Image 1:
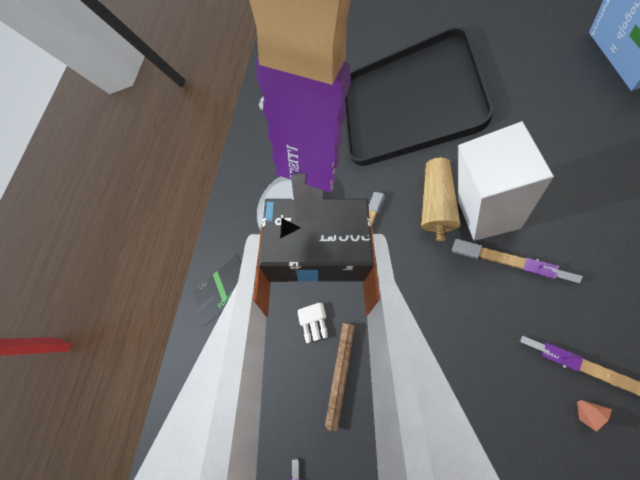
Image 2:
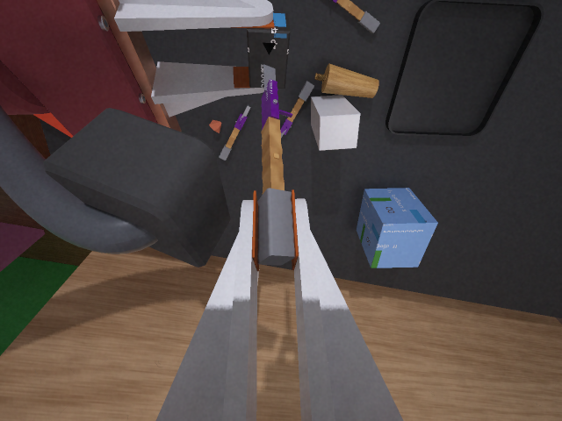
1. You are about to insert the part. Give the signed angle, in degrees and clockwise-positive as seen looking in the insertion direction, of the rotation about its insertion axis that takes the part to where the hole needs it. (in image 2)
-20.0°
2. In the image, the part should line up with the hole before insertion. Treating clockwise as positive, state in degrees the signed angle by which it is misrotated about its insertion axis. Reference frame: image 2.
+20.0°
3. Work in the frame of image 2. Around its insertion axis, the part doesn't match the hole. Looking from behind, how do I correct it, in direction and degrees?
Counter-clockwise by 20.0°
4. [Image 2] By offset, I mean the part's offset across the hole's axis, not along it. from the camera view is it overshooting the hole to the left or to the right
to the left
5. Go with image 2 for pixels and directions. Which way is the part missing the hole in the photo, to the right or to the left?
It's missing it to the left.
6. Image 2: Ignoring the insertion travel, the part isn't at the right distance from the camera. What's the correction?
Bring it closer to the camera.
